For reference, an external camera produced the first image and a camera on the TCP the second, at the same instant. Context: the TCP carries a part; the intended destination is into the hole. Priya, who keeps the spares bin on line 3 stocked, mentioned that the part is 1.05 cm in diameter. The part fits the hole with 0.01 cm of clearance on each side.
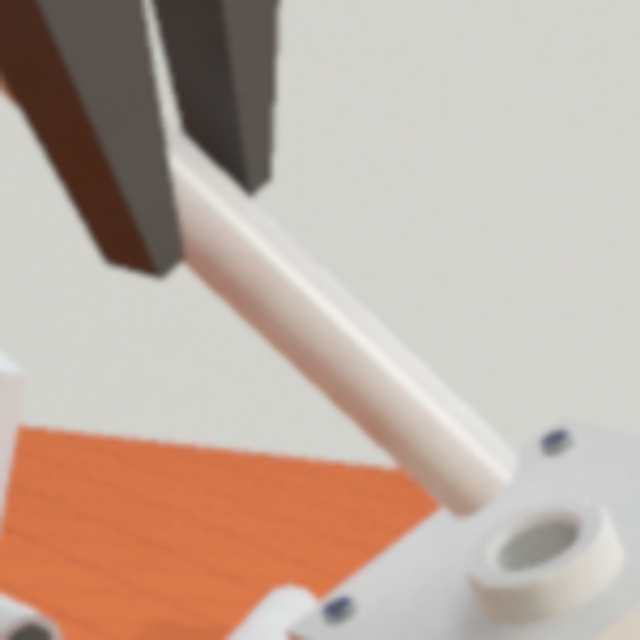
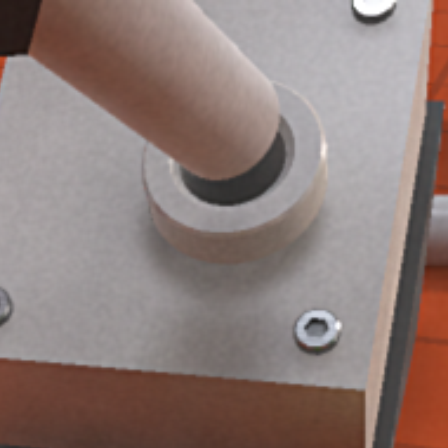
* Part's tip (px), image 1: (483, 484)
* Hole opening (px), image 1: (534, 540)
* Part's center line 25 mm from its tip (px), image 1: (340, 348)
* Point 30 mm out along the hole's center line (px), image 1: (445, 333)
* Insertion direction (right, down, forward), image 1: [0.34, 0.84, 0.42]
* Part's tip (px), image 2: (224, 122)
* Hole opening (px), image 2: (231, 154)
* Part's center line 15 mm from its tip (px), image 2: (163, 70)
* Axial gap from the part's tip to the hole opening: 11.2 mm
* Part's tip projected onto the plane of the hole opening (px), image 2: (235, 188)
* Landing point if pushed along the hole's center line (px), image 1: (516, 560)

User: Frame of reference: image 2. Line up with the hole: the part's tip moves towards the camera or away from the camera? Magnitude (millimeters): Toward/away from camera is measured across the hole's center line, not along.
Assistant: Away, 4.1 mm

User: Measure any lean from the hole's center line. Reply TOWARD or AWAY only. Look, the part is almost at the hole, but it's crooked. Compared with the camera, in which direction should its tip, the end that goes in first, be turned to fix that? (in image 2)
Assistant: TOWARD
